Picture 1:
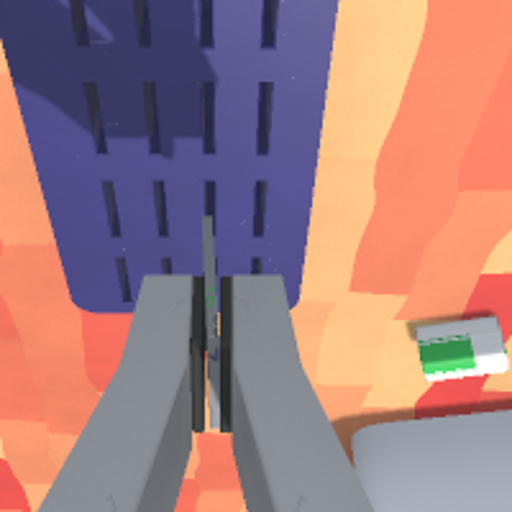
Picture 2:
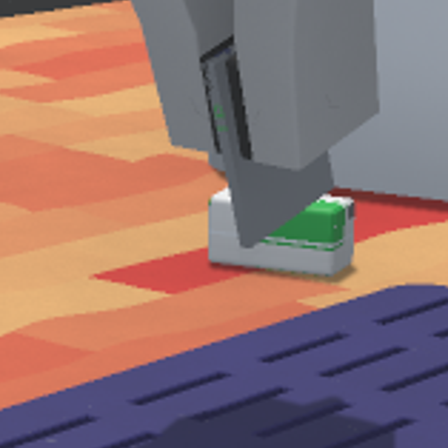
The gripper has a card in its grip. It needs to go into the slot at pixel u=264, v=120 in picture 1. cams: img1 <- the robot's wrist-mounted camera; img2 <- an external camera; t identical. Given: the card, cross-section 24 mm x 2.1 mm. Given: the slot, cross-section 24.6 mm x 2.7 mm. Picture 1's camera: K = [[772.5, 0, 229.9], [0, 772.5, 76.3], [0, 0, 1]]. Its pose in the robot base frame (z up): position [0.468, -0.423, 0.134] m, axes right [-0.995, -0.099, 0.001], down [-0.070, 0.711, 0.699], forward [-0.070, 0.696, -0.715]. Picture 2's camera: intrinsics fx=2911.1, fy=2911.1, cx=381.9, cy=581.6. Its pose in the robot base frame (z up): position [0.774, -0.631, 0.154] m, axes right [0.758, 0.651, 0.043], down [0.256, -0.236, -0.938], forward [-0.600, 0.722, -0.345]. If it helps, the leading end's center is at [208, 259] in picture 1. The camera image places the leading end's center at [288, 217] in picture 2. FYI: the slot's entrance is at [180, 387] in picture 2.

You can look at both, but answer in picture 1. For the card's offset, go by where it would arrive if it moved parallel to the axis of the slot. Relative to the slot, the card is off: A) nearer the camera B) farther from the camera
B
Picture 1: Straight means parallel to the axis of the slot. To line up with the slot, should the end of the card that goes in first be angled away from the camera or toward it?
toward
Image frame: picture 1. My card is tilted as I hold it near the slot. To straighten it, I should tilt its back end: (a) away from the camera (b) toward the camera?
a
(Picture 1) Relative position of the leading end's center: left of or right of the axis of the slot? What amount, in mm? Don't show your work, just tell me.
13 mm left
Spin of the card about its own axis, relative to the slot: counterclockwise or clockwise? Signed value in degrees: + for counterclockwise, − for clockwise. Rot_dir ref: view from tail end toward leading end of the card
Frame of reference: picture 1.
0
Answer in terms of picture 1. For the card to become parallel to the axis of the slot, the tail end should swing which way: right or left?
Left
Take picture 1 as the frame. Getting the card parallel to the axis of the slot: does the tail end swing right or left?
Left
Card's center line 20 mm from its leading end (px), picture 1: [211, 332]
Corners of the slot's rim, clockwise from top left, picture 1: [260, 82], [272, 82], [267, 155], [256, 155]
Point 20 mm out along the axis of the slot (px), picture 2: [183, 271]
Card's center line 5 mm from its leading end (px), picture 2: [283, 189]
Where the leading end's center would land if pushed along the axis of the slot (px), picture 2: [283, 387]
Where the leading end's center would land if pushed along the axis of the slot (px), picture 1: [210, 154]
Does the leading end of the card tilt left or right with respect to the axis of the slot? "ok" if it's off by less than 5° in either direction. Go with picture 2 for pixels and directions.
Right
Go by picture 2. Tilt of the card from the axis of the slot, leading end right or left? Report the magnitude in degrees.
12° right
